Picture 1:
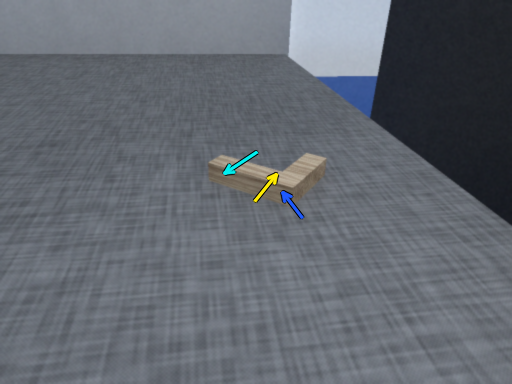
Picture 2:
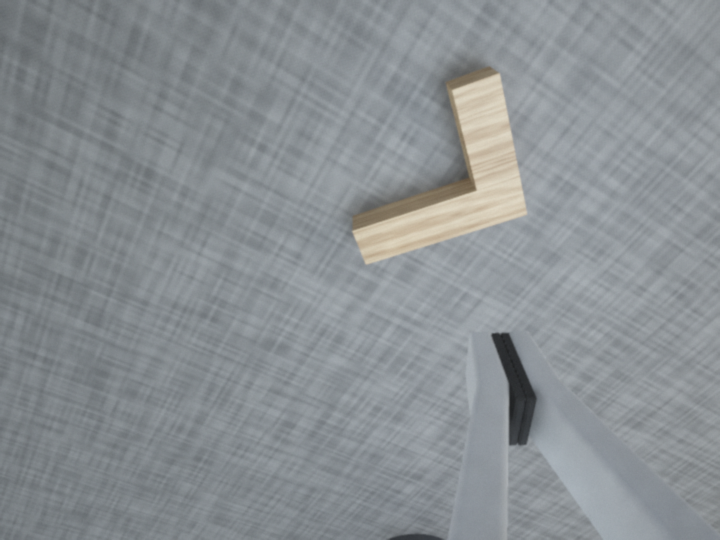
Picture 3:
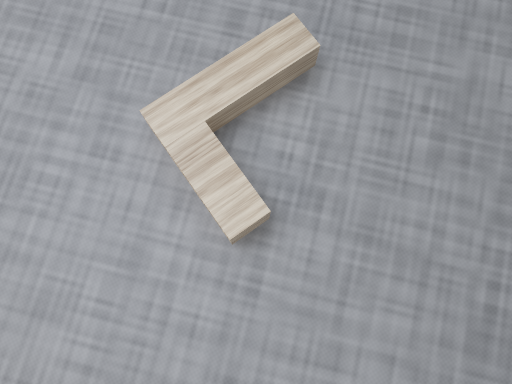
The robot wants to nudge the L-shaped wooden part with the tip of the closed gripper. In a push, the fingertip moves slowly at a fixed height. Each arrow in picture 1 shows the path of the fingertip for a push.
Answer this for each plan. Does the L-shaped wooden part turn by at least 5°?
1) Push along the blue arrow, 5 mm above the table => No.
